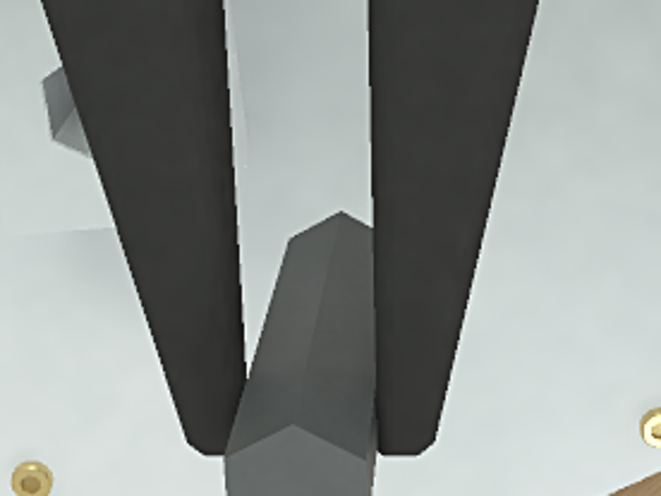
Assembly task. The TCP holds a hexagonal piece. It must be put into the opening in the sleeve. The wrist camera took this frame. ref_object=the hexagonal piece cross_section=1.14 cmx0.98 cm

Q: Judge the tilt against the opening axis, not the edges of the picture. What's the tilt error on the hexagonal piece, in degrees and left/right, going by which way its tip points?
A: 4° right
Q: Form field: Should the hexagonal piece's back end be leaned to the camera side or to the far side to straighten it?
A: The back end should be leaned 4° to the camera side.
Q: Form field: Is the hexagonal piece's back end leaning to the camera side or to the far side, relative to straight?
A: The back end leans 4° to the far side.
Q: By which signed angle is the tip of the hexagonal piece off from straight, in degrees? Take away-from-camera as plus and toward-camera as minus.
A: -4°
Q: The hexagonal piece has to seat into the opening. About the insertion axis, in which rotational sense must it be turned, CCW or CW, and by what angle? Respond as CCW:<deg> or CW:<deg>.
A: CCW:4
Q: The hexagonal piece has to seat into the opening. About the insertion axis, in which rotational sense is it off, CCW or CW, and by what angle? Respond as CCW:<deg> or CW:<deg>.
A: CW:4
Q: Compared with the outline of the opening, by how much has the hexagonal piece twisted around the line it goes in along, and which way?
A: Clockwise, 4°.
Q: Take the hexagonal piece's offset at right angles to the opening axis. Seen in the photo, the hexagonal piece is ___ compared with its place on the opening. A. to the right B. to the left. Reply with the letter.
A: A
